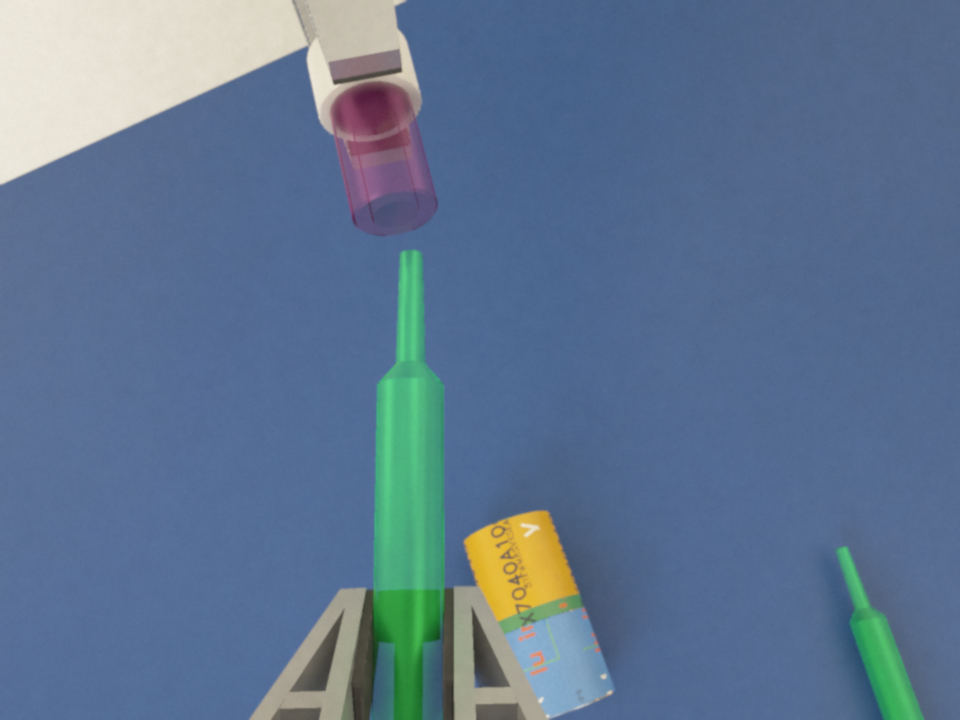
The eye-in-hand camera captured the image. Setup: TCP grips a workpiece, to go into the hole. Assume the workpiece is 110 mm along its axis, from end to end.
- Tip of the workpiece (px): (411,254)
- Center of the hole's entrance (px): (396,214)
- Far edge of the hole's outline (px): (398,226)
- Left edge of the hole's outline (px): (372,220)
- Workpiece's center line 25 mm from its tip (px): (410,424)
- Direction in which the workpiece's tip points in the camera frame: [-0.02, -0.97, 0.25]
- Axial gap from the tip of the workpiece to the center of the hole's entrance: 2.1 mm
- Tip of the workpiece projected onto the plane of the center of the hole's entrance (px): (408,241)
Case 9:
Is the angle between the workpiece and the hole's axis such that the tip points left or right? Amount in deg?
13° right
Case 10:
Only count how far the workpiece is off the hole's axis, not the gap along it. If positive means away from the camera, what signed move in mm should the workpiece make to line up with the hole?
-8.3 mm
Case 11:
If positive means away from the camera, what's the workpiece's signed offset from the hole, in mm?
+8.3 mm
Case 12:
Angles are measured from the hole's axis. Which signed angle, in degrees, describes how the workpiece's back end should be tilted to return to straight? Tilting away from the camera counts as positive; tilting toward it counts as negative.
-4°
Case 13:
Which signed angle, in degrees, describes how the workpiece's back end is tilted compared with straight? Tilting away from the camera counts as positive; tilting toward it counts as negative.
+4°
